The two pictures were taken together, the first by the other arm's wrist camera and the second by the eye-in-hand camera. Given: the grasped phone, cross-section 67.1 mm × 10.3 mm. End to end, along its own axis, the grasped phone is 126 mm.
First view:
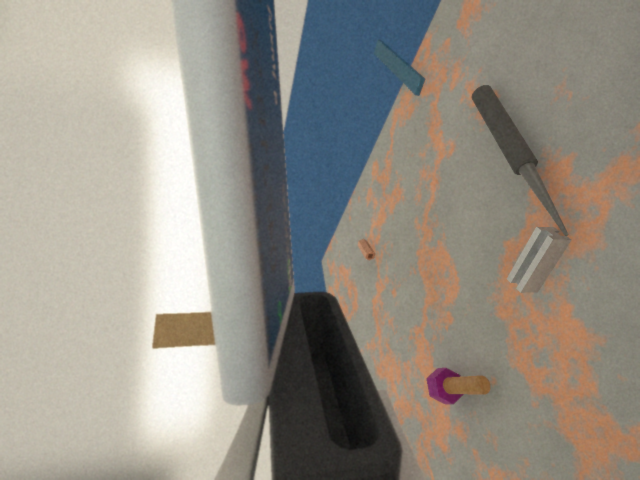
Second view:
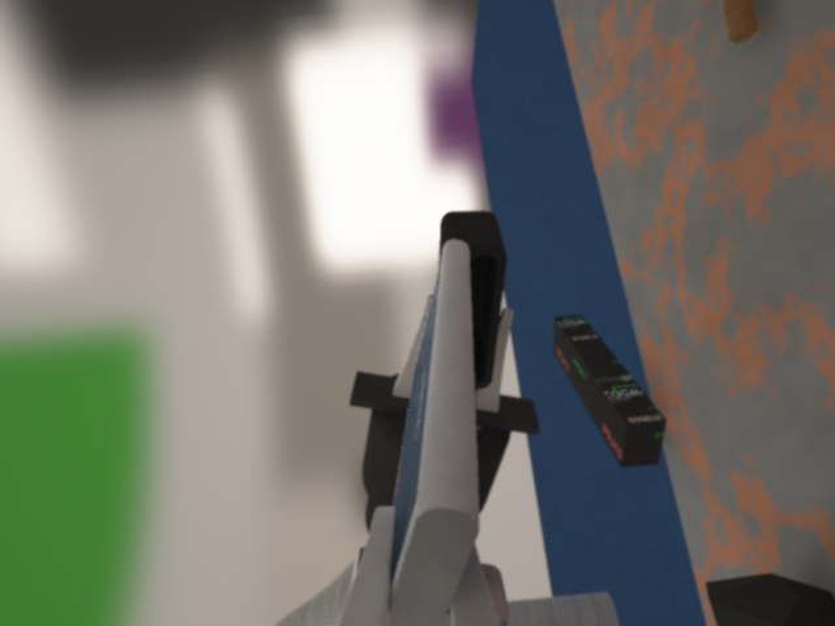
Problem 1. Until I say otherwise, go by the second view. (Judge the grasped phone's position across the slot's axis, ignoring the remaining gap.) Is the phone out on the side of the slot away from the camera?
No

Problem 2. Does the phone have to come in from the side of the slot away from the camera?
No

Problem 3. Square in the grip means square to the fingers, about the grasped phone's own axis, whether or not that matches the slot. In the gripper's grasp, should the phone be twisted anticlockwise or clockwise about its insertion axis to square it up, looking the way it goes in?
Anticlockwise

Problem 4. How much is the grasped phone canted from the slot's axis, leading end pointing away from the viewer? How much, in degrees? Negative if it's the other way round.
6

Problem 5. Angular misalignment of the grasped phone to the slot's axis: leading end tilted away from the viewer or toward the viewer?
away

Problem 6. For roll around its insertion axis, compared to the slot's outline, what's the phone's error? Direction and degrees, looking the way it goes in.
Clockwise 11°

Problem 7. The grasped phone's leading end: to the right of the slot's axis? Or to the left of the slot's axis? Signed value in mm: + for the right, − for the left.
-16.0

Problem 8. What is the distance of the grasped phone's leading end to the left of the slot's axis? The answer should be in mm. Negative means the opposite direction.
16.0

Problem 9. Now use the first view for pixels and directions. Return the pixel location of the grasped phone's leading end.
(268, 329)

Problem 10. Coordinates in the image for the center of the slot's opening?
(328, 348)

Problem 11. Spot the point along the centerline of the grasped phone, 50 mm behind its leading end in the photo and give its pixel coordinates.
(253, 158)

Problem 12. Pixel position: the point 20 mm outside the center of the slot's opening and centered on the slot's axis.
(329, 285)

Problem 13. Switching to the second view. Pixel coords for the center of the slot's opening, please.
(478, 325)

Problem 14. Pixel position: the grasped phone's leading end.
(440, 313)

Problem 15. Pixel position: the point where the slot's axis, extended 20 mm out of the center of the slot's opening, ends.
(481, 353)

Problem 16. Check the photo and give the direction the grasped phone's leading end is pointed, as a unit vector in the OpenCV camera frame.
[0.08, -0.47, 0.88]

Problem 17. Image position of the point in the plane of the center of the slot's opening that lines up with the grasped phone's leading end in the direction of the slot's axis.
(440, 309)

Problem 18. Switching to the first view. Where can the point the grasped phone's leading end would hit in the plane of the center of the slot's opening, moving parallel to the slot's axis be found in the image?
(268, 338)

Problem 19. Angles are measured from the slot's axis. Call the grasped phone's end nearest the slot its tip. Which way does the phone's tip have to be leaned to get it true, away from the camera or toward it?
Away

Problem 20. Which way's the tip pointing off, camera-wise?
Toward the camera.

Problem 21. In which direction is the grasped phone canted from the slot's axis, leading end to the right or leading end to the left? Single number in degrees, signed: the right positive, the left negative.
3

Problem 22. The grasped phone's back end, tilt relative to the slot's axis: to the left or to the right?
left

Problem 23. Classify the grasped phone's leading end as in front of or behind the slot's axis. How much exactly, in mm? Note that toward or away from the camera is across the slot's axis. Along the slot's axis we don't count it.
behind, 5.9 mm
